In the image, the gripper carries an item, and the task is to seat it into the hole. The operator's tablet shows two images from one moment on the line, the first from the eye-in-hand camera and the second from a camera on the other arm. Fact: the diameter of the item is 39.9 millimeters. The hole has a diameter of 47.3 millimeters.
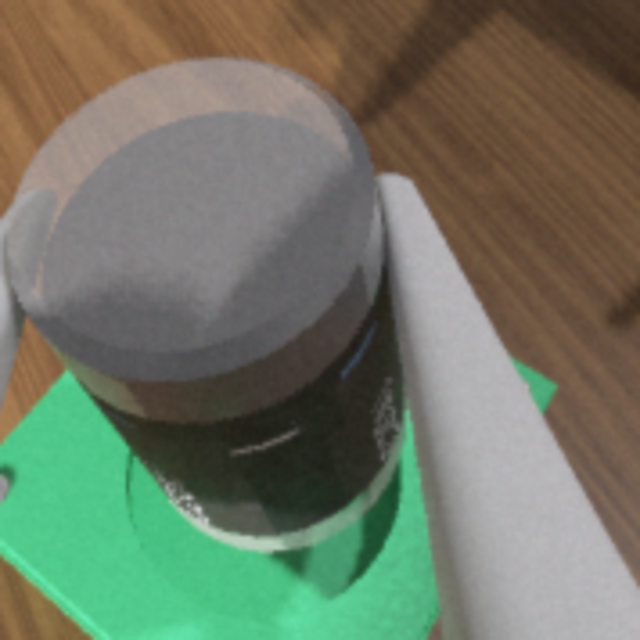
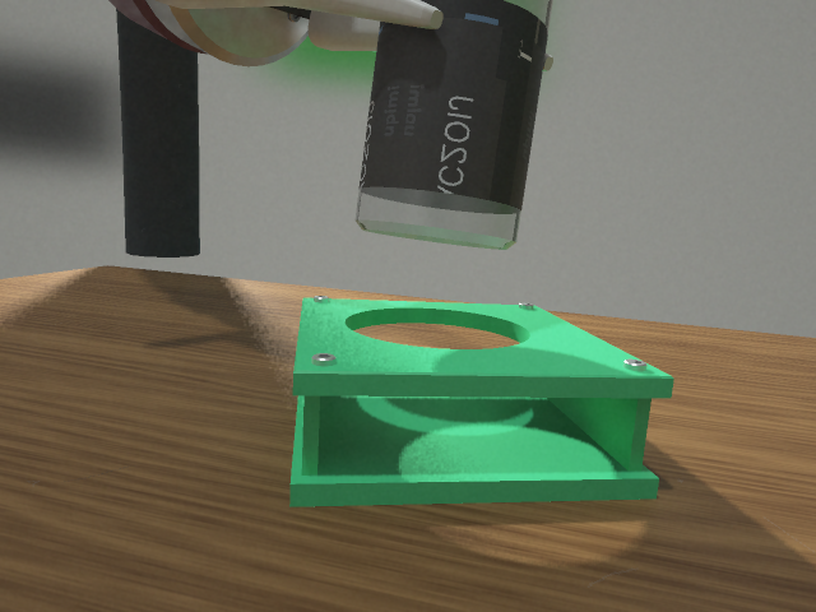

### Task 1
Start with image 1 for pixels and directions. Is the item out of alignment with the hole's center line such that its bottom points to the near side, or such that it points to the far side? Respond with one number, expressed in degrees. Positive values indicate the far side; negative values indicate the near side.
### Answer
0

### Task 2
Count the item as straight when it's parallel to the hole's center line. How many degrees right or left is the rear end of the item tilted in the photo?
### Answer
7° left.

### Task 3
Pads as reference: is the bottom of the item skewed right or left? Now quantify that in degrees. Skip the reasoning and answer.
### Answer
Right, 7 deg

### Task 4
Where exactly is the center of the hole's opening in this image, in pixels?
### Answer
(264, 464)

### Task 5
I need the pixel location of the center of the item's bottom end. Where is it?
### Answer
(278, 413)

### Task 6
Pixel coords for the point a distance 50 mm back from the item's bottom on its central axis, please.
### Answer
(210, 251)

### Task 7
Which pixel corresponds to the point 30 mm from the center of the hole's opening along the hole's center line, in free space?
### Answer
(255, 391)

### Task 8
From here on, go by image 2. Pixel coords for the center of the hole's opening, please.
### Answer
(437, 325)

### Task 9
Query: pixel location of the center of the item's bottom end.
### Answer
(434, 239)

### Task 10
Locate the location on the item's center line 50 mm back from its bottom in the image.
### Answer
(463, 32)

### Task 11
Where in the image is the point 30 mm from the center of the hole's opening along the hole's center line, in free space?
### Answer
(445, 207)

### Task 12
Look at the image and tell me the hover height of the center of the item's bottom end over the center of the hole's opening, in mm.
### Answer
22.0 mm

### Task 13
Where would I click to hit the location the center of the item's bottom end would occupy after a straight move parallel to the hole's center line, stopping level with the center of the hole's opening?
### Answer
(428, 326)

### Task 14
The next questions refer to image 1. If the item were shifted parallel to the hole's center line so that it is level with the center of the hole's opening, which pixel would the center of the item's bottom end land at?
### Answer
(282, 464)

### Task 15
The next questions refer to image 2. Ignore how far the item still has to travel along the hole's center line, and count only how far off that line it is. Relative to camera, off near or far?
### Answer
Near

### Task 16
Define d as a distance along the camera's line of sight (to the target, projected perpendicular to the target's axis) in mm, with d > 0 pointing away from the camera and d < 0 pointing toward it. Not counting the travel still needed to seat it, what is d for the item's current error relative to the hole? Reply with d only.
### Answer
-2.3

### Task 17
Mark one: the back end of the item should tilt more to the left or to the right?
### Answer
left

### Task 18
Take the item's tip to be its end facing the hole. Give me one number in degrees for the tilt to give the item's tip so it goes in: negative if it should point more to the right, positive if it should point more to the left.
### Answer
-4°
